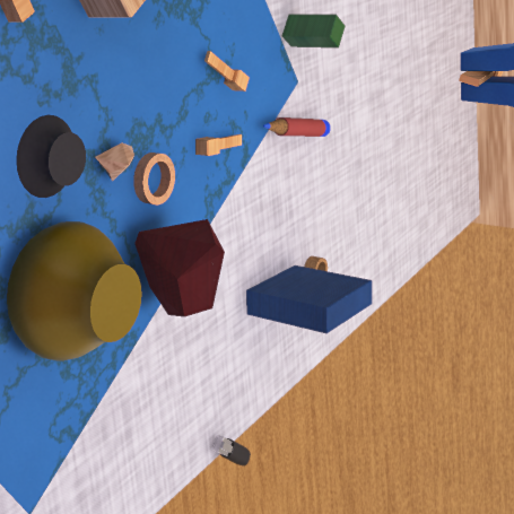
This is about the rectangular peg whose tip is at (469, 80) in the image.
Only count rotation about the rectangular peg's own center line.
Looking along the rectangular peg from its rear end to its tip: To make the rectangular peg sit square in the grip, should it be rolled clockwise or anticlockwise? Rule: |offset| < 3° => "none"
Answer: Clockwise
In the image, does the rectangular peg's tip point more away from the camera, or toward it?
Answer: Toward
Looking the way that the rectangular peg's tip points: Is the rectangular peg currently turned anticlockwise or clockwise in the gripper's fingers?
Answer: Anticlockwise
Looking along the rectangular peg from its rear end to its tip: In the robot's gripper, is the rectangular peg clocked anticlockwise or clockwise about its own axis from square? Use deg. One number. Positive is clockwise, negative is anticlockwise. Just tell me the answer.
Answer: -18
